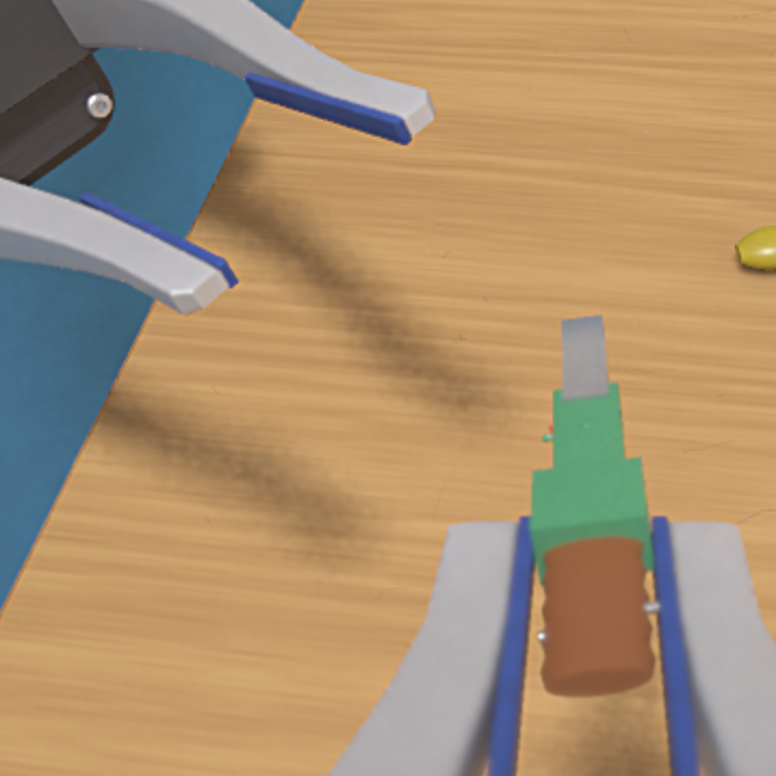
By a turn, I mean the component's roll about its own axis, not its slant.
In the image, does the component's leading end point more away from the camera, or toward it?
away

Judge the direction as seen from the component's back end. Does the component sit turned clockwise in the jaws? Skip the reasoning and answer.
no

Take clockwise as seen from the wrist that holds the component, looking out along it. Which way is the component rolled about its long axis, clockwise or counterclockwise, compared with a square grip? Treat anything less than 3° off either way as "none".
counterclockwise
